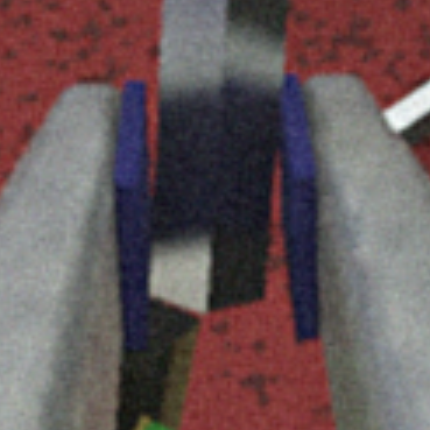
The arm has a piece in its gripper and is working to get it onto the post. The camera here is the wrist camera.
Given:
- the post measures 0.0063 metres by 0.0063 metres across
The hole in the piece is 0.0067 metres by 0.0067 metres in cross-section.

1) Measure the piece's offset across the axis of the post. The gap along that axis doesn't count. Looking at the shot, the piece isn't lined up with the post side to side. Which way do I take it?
Left
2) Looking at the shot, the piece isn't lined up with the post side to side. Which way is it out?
Right
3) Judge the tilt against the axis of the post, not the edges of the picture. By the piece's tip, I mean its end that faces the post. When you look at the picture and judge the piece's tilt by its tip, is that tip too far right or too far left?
The tip is too far right.
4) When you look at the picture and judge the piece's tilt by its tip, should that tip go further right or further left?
The tip should go further left.
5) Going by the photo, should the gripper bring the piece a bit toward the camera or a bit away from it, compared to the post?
A bit away from the camera, 2.2 mm.
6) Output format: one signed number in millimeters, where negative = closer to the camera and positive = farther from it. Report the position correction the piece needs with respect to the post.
2.2
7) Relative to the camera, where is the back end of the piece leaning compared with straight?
Away from the camera
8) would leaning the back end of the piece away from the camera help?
no
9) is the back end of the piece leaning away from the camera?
yes
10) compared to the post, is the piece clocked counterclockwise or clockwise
clockwise
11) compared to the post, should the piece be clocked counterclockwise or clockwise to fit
counterclockwise
